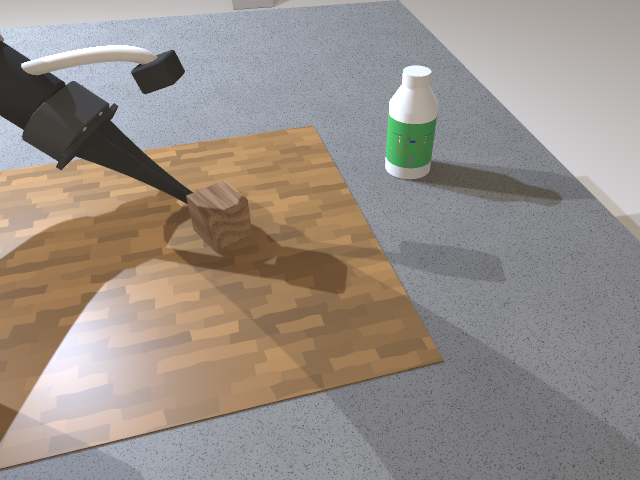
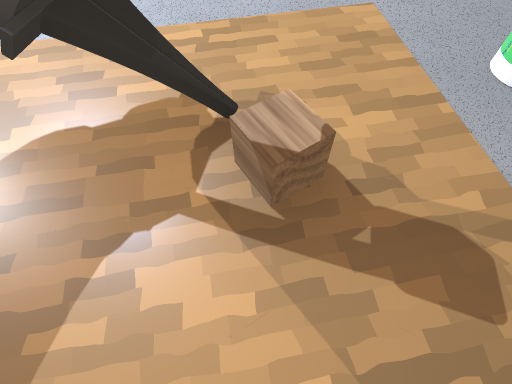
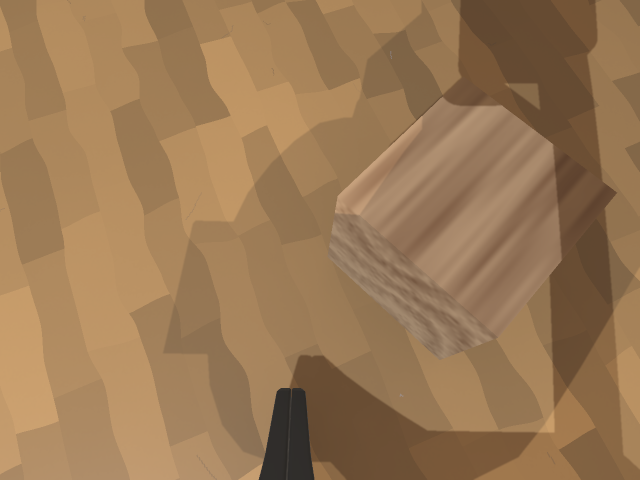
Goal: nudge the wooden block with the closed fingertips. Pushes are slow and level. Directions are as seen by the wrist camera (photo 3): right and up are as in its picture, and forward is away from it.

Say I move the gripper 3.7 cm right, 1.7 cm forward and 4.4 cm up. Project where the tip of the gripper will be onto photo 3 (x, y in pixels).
[418, 235]

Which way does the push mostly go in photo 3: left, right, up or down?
up

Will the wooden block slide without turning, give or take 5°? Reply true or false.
false
